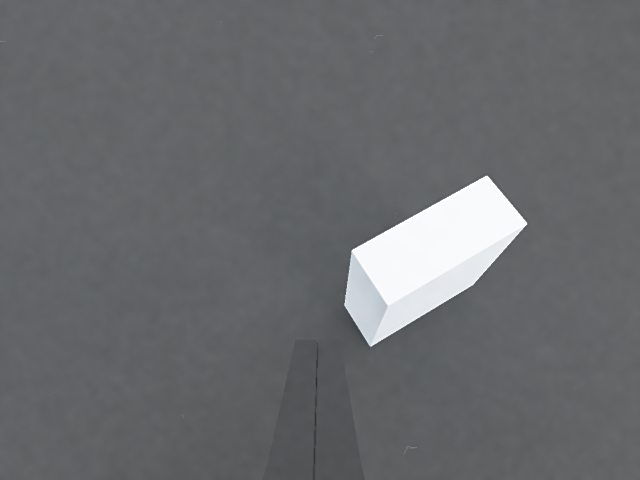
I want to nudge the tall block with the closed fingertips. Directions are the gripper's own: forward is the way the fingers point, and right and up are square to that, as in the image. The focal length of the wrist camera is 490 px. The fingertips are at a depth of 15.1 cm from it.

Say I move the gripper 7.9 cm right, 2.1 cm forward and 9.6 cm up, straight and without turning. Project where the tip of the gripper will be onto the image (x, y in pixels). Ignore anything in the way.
(605, 14)

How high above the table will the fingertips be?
10.0 cm

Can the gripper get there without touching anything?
No.
